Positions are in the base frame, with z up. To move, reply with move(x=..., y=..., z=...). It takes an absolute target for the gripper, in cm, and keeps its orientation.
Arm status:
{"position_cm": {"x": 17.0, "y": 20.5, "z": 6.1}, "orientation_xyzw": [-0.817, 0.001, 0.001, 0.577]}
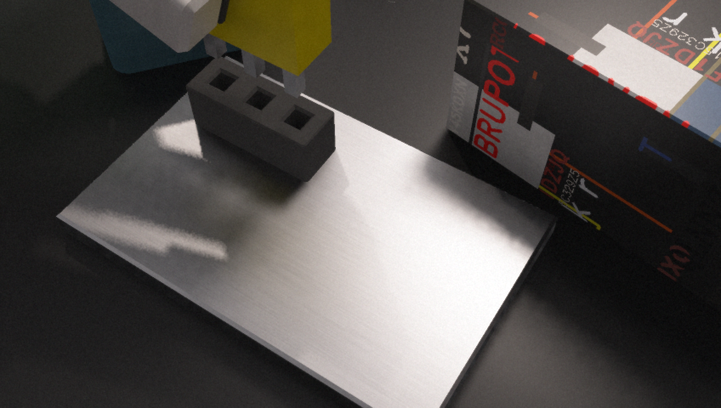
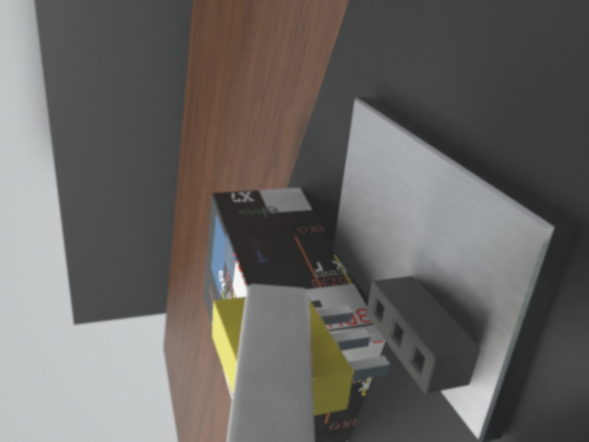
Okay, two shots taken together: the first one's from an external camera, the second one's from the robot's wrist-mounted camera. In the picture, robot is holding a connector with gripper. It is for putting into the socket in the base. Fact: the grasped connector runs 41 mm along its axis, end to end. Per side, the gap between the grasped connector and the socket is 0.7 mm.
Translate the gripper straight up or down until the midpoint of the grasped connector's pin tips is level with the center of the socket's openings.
move(x=17.0, y=20.5, z=5.1)
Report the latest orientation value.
[-0.817, 0.001, 0.001, 0.577]
